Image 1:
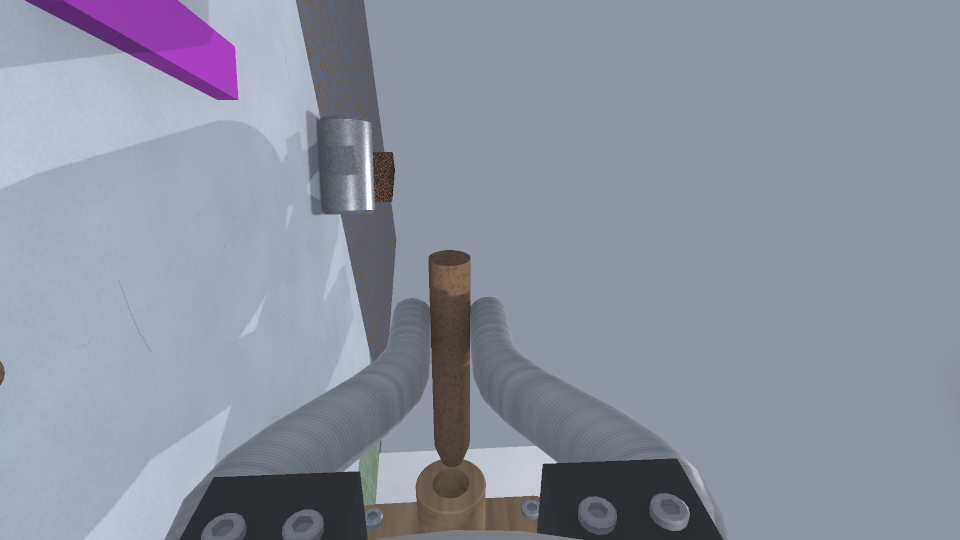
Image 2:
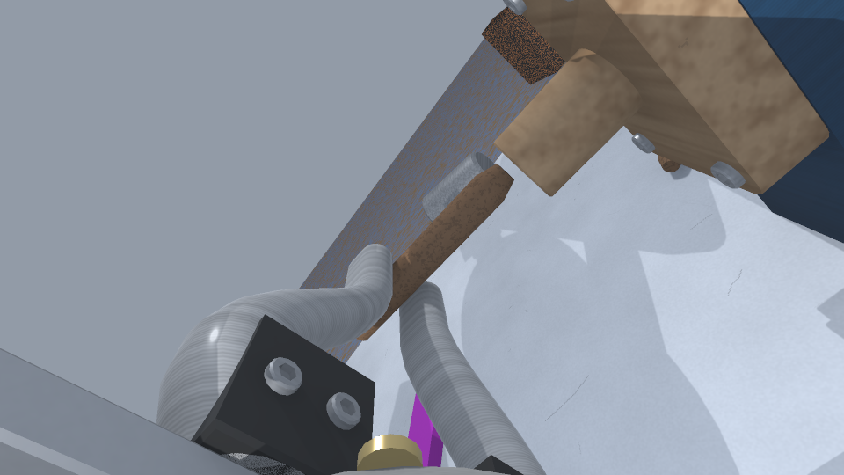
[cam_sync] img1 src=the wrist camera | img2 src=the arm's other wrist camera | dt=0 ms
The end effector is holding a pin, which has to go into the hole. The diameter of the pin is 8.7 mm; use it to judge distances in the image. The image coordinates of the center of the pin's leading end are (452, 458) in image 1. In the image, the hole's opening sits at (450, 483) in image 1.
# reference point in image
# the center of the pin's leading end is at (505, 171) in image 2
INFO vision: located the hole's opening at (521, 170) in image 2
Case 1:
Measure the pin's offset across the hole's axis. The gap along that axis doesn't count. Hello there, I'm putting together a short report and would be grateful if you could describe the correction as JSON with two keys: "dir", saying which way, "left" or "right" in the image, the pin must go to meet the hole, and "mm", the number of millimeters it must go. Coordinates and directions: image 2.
{"dir": "right", "mm": 2}
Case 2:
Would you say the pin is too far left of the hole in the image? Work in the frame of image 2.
Yes
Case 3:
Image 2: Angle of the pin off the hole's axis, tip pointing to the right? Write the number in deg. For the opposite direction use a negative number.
0.4
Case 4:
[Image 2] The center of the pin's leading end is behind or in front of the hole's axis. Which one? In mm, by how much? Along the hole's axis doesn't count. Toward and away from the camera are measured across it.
Behind, 5 mm
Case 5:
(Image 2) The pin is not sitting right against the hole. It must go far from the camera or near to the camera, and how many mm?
Near to the camera, by 5 mm.
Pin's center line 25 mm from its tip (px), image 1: (451, 375)
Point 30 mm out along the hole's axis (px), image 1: (448, 380)
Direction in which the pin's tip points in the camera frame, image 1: [-0.01, 0.92, 0.40]
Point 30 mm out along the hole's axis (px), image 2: (428, 267)
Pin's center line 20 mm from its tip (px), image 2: (445, 234)
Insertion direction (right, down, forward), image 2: [0.66, -0.71, -0.26]
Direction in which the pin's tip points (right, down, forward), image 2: [0.66, -0.70, -0.26]
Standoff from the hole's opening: 3 mm
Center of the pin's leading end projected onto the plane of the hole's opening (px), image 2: (513, 163)
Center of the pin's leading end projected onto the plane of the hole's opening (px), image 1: (452, 466)
